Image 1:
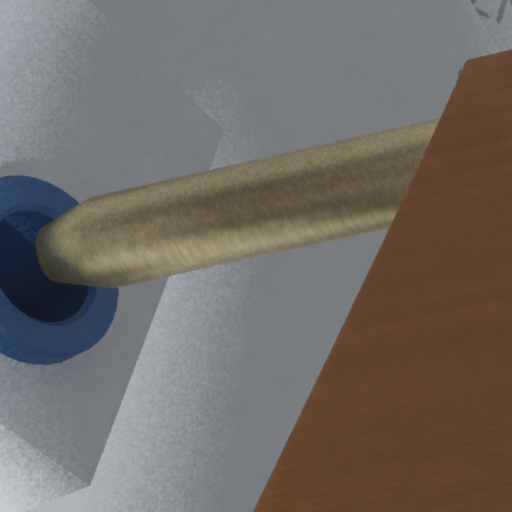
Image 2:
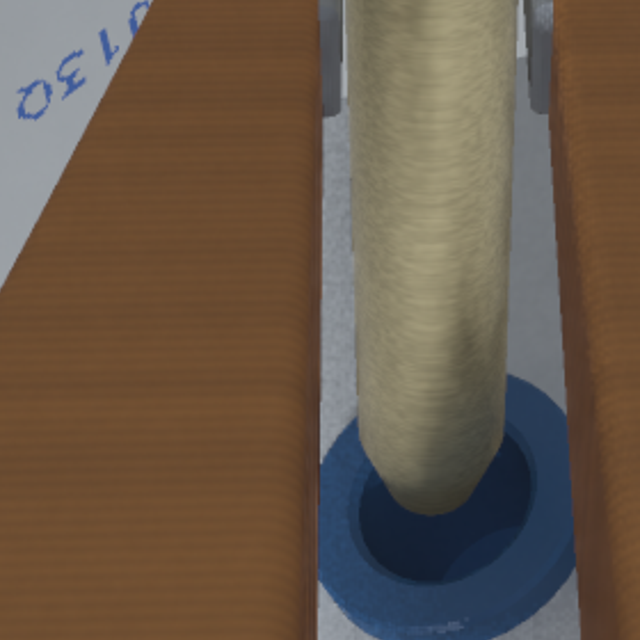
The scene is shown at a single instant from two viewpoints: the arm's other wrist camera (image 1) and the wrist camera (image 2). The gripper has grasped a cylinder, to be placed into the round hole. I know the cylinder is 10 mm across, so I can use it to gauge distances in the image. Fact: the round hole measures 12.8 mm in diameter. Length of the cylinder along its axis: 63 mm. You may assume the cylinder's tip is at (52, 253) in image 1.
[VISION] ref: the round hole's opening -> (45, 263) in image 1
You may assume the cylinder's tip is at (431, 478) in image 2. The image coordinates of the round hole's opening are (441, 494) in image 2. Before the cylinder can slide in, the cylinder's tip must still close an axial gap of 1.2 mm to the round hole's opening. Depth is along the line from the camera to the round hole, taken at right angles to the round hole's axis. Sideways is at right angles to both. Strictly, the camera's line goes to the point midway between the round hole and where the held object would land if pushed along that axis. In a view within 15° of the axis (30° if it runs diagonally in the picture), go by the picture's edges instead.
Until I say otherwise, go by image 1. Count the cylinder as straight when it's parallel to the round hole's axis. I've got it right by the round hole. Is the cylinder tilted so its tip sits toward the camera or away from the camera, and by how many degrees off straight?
Tip toward the camera, 15°
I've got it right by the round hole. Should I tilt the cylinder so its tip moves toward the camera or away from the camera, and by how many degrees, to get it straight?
Tip away from the camera, 15°
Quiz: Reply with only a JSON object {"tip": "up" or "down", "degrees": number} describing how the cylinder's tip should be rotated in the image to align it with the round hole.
{"tip": "down", "degrees": 13}
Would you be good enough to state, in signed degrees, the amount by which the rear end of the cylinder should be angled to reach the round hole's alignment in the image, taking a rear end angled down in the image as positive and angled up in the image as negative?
-13°
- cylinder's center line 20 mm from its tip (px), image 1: (226, 215)
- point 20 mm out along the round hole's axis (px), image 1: (177, 197)
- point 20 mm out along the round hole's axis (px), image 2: (343, 346)
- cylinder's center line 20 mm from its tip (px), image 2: (431, 290)
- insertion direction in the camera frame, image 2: [0.30, 0.62, 0.73]
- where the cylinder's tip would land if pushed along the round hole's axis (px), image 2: (436, 486)
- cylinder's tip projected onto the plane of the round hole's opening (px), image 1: (44, 257)
